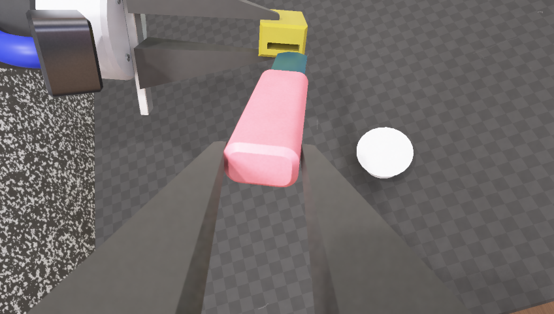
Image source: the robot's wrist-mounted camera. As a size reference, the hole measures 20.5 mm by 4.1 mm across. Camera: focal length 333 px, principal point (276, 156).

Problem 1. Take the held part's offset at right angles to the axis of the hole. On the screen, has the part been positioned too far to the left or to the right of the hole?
It has been positioned too far to the right.

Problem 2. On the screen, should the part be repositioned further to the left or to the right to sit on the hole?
It should be repositioned further to the left.

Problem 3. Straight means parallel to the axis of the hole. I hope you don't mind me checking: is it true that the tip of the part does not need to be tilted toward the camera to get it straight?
No

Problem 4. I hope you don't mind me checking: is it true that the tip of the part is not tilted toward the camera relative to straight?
Yes

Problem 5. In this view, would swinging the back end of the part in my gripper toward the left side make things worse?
Yes

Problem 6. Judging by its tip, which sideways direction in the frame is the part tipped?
Right

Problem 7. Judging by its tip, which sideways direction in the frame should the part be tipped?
Left

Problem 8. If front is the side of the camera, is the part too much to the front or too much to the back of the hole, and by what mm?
Too much to the back, 4.7 mm.

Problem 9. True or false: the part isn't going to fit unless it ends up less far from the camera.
True
